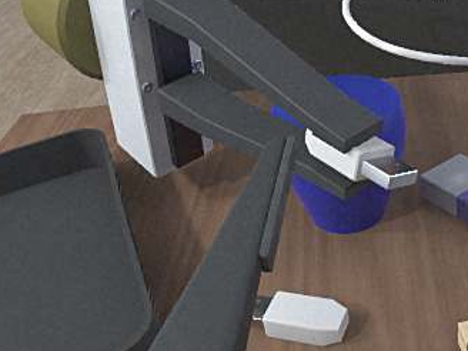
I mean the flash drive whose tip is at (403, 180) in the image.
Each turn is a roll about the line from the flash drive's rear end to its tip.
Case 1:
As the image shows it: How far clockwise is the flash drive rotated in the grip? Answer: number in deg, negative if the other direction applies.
17

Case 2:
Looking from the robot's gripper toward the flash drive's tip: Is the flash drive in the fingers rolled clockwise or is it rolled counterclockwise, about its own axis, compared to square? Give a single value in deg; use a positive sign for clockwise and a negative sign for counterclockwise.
-17

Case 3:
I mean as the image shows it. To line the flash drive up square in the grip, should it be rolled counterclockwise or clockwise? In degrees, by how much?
17 deg counterclockwise

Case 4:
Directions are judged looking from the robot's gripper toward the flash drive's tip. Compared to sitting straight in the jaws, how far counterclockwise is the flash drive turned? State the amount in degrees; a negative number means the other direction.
17
